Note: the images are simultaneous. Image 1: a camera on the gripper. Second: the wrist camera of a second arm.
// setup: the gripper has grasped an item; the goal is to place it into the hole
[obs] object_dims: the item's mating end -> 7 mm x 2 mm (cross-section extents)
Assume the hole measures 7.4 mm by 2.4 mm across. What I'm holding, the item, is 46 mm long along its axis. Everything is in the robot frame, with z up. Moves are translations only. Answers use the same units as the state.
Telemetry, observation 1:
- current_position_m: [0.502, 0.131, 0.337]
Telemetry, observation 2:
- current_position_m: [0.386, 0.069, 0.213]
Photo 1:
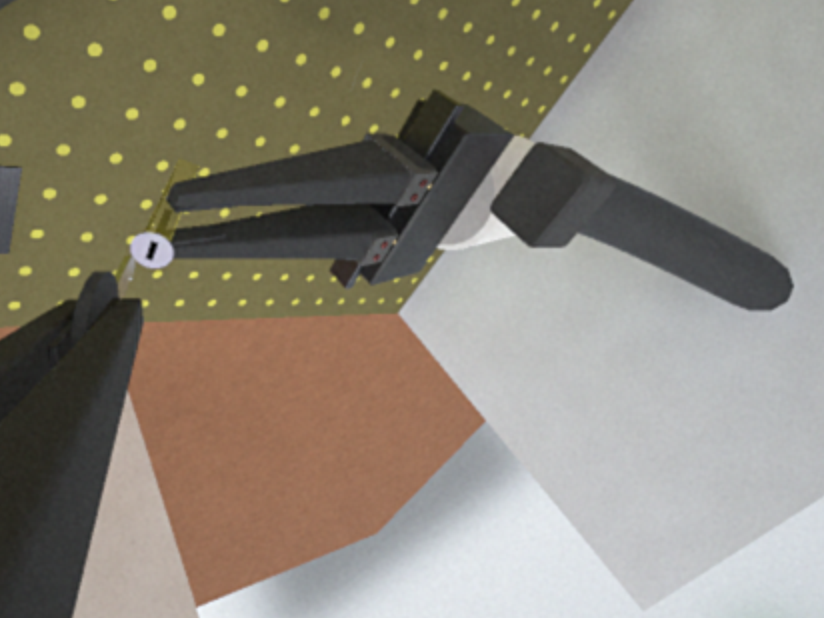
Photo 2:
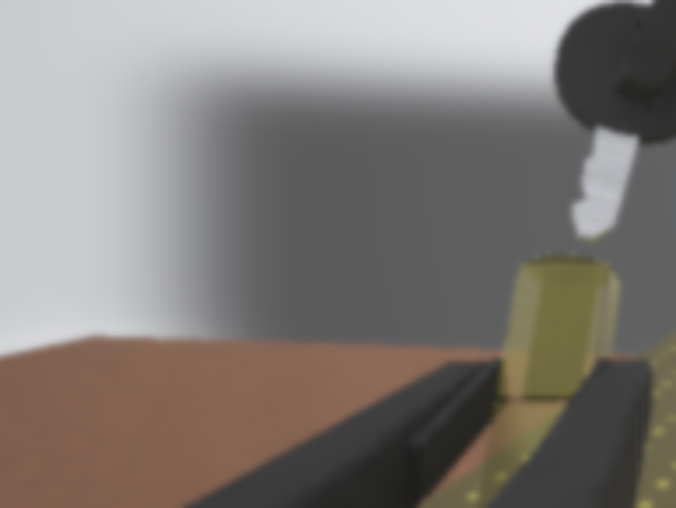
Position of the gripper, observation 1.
[0.502, 0.131, 0.337]
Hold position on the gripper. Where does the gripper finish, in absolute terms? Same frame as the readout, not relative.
[0.386, 0.069, 0.213]
